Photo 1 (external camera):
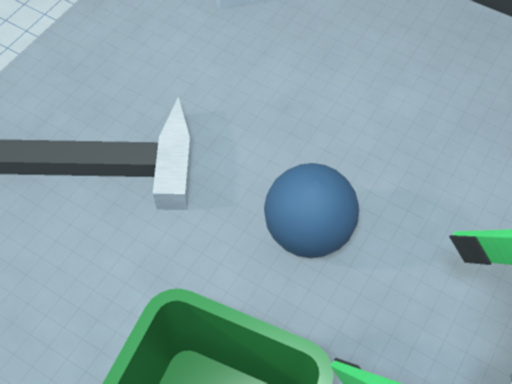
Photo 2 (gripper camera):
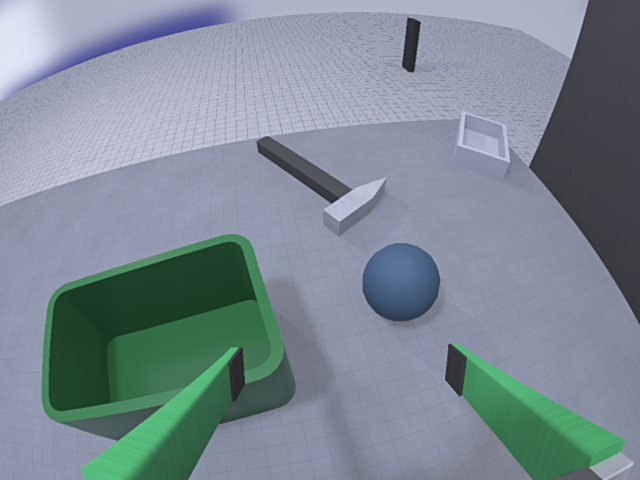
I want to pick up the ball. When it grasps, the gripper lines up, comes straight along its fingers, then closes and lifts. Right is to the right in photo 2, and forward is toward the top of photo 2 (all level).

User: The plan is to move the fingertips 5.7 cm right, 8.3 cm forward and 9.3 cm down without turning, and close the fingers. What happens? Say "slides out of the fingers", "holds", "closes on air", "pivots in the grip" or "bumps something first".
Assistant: holds
